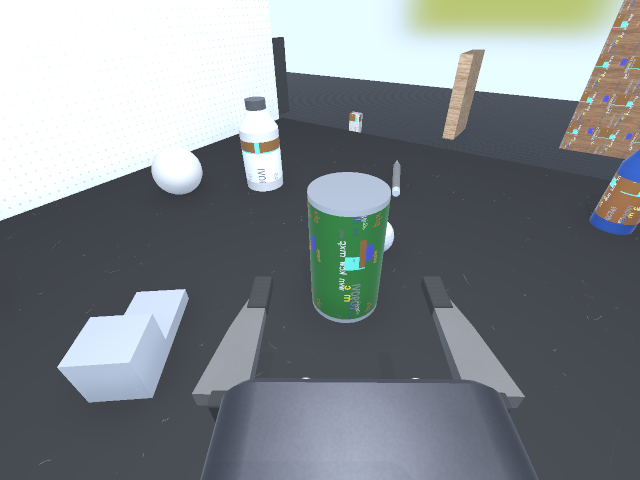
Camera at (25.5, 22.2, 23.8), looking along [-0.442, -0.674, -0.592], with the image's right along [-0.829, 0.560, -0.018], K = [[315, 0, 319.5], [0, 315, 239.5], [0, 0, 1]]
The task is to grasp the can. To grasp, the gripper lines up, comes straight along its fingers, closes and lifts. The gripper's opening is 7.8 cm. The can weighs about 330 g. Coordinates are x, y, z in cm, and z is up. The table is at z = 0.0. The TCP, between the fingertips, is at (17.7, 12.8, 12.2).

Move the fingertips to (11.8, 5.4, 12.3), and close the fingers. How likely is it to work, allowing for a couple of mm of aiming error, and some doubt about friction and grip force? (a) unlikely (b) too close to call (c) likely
b

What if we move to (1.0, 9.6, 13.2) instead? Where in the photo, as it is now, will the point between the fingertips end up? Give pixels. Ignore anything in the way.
(485, 166)

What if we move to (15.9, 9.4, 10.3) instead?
(335, 261)

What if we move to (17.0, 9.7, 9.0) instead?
(324, 284)

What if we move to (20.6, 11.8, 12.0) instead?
(290, 294)

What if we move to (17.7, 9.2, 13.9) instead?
(308, 223)

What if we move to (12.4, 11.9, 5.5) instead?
(392, 310)

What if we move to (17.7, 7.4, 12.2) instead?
(294, 232)

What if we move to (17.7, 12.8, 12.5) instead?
(347, 276)
